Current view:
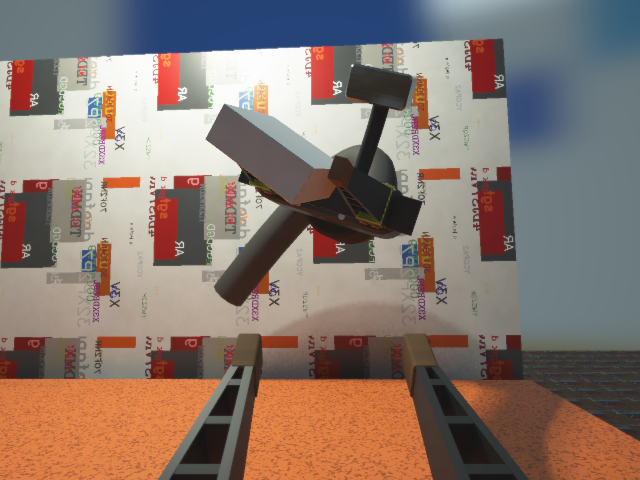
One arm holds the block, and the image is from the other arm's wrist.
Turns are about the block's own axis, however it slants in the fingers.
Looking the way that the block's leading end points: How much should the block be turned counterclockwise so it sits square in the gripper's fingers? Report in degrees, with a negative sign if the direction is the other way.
-18.9
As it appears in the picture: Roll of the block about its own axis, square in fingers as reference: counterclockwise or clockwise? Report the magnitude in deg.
18.9° clockwise
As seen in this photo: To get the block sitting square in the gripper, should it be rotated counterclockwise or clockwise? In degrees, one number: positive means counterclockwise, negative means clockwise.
18.9
